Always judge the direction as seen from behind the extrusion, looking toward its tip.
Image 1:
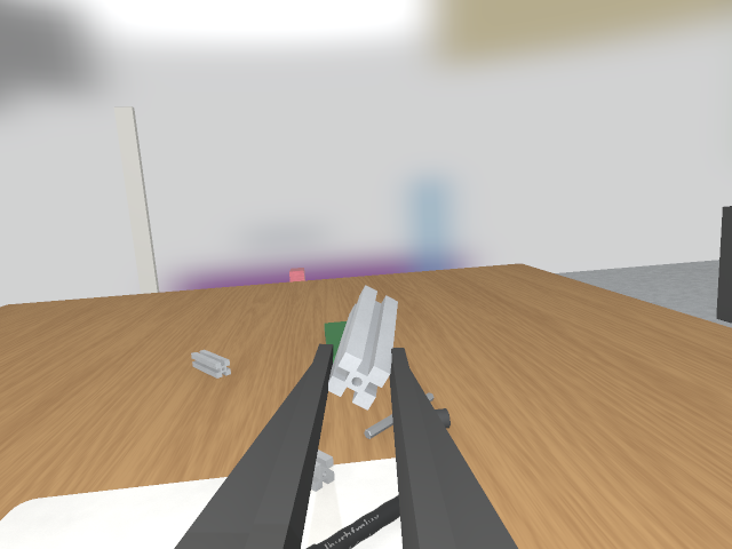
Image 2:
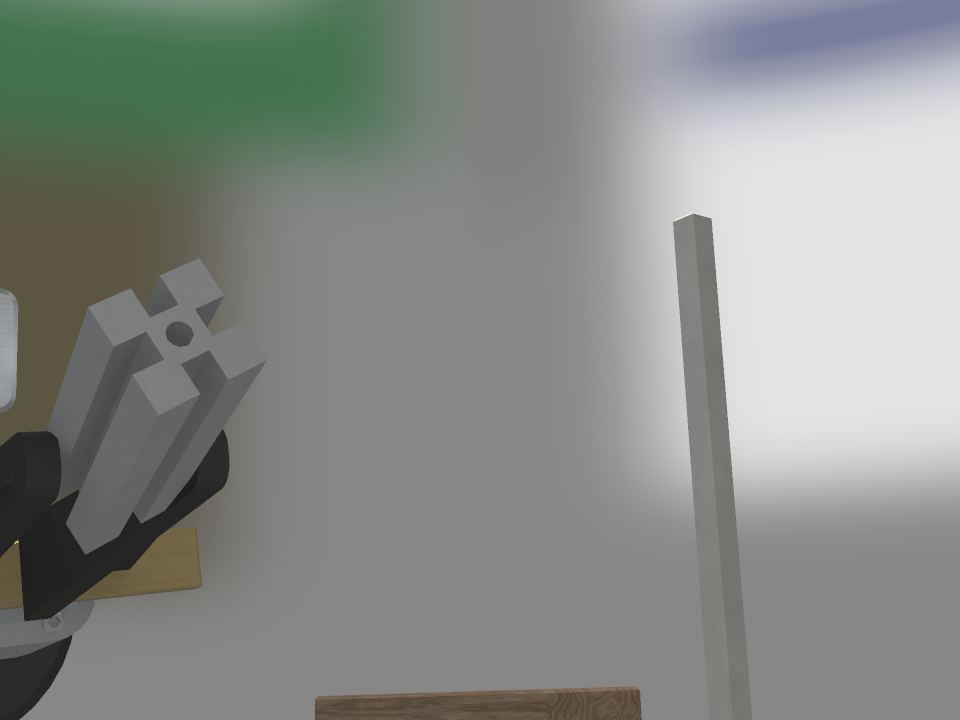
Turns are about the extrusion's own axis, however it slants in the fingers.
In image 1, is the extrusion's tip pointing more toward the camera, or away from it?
Away
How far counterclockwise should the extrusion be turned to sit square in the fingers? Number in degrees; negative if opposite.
+24
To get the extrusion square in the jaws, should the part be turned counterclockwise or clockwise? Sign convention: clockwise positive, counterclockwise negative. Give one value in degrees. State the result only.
-24
